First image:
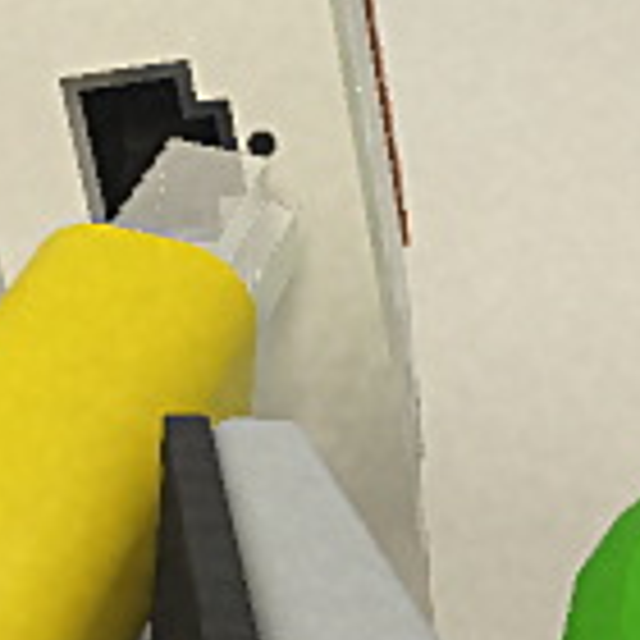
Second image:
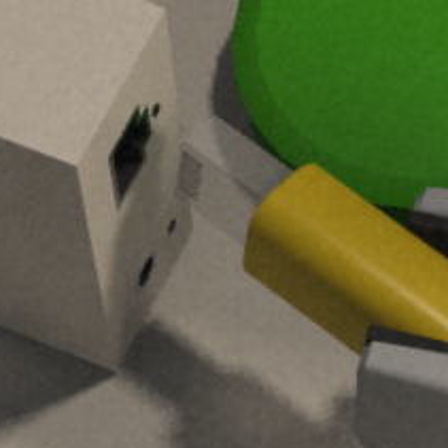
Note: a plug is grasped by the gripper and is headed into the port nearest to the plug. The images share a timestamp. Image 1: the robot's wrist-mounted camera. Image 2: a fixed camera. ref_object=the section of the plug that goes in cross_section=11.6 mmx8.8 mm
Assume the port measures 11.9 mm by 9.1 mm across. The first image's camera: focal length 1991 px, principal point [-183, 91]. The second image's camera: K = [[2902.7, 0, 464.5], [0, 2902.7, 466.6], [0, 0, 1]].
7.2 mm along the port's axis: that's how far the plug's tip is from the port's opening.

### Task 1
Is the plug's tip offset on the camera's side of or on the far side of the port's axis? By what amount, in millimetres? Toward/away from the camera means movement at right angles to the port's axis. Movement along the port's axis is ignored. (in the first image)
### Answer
0 mm

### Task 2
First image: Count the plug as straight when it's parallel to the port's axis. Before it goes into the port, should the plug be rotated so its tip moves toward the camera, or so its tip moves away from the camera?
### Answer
It should be rotated so its tip moves away from the camera.

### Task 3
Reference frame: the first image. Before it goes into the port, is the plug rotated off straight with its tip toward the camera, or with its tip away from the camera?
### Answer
It's rotated with its tip toward the camera.

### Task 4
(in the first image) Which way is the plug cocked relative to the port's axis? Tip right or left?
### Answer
Right

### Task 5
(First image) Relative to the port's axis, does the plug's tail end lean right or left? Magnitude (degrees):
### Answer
Left, 15 degrees

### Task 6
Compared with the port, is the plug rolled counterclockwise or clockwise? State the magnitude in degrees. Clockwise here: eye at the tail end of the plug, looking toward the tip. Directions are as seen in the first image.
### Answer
Clockwise, 14 degrees

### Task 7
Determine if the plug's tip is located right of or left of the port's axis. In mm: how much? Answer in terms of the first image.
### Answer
Right, 6 mm

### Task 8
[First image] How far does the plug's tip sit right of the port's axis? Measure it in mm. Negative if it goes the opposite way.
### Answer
6
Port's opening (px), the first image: [142, 158]
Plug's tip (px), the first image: [216, 220]
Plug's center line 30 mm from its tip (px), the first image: [54, 480]
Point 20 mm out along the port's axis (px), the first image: [120, 295]
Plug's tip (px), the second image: [193, 154]
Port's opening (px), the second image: [127, 158]
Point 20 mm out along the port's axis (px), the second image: [261, 209]
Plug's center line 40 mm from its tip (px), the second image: [420, 320]
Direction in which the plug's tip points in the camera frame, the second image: [-0.78, -0.58, 0.24]
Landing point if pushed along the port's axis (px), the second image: [145, 136]
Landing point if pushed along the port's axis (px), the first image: [220, 174]

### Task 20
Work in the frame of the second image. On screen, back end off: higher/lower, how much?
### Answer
Lower, 14°
